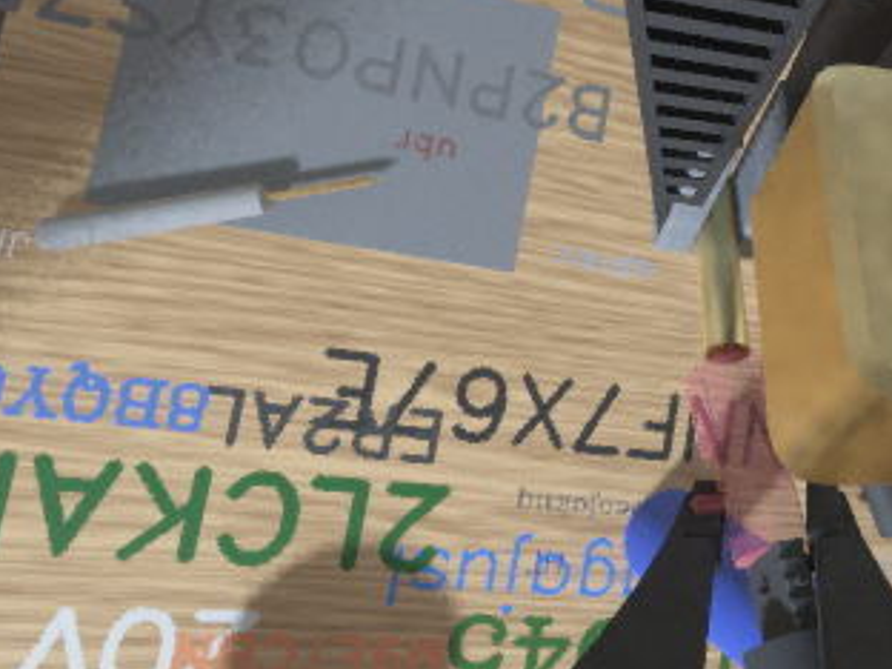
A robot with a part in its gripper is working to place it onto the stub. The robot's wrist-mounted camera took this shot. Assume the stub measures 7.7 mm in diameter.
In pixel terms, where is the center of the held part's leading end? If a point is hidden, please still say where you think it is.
(726, 371)

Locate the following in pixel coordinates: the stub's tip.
(727, 353)

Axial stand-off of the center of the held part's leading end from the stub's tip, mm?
3 mm

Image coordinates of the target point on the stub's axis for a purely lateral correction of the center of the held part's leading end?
(729, 367)

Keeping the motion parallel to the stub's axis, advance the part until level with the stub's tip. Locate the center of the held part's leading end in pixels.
(725, 357)

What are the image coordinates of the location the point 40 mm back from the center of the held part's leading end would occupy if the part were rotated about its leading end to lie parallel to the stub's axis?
(751, 626)

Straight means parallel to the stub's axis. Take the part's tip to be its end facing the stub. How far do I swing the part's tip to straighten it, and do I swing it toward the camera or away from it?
3°, away from the camera

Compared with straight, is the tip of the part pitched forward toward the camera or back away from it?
The tip is pitched forward toward the camera.

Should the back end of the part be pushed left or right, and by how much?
Left, 8°

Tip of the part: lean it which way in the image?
Right
